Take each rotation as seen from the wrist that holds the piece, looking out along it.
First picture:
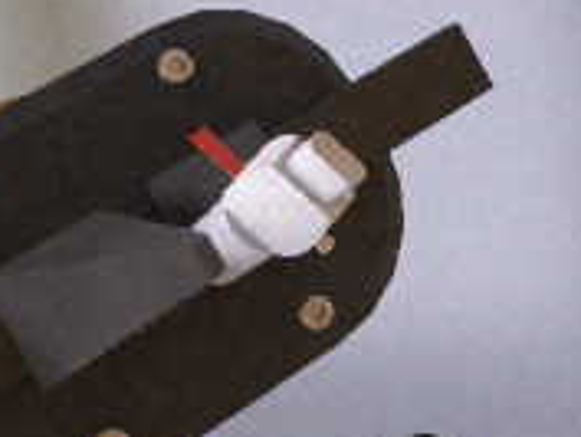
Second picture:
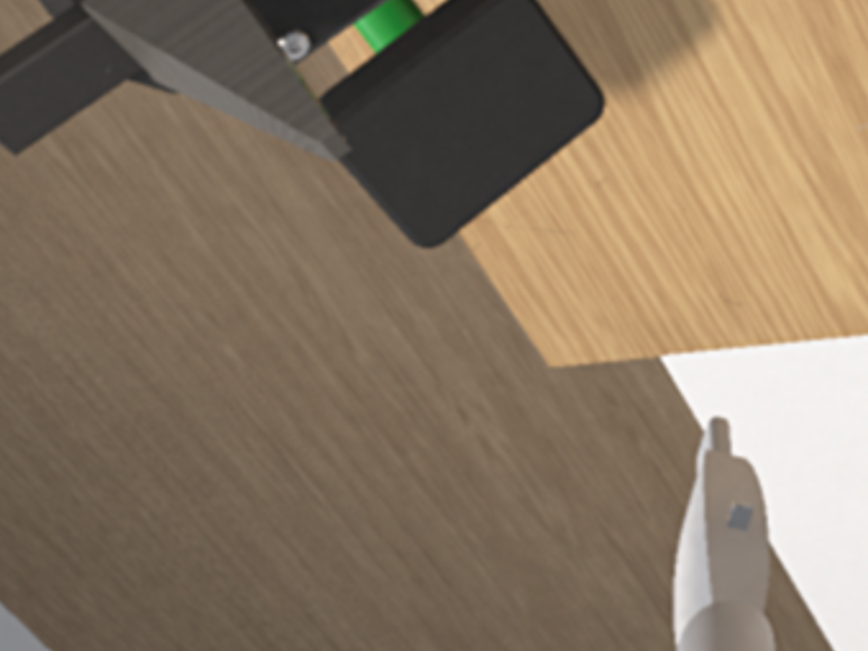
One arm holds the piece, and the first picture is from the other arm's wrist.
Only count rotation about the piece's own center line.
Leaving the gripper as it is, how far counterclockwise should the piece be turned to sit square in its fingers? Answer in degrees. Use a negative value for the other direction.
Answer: 17
